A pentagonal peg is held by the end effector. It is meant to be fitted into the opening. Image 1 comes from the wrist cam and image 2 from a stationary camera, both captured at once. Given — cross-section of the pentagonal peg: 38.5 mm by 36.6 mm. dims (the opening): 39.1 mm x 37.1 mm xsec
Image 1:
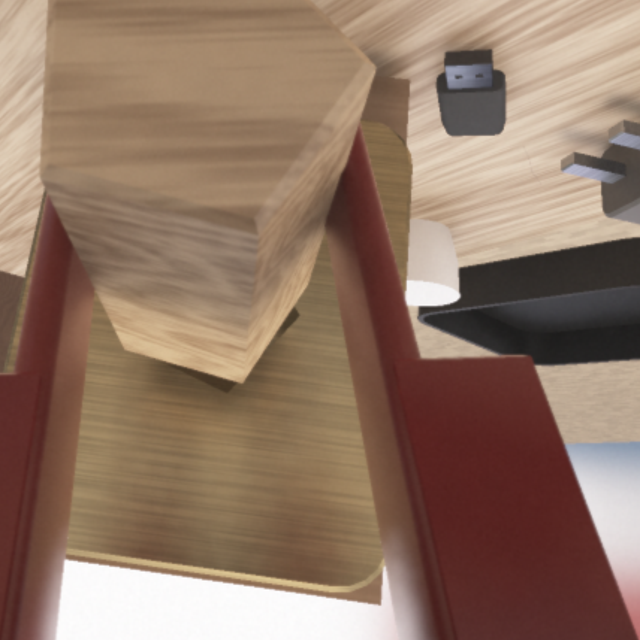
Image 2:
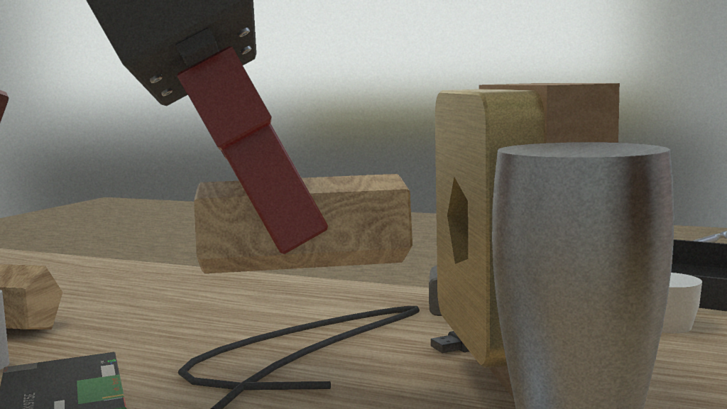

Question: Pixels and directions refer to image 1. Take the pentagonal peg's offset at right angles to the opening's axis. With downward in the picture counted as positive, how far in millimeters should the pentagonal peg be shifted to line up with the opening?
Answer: -3.3 mm
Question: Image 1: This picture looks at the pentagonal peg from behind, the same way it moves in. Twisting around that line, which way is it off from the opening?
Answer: Counterclockwise.
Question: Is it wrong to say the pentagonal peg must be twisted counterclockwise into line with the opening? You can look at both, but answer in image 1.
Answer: Yes
